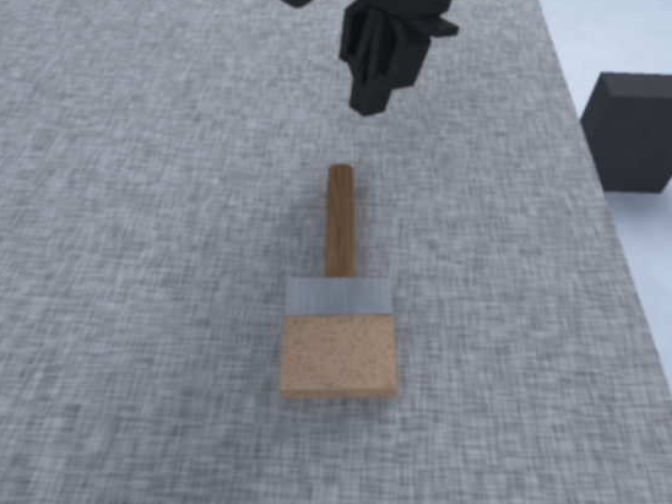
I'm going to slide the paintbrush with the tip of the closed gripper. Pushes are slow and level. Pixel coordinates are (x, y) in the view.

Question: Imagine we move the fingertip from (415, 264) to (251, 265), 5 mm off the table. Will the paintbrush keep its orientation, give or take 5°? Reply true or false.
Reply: false
